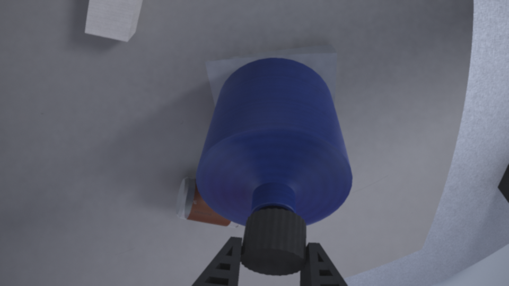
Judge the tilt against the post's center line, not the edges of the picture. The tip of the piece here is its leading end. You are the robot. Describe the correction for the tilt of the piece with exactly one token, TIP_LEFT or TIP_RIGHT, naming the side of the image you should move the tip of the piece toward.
TIP_LEFT

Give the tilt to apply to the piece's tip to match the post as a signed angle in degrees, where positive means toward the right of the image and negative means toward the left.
-3.7°

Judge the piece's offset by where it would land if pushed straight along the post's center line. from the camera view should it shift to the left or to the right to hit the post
to the left

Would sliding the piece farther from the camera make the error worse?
No

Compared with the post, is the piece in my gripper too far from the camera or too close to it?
It's too close to the camera.

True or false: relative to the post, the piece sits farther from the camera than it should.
False
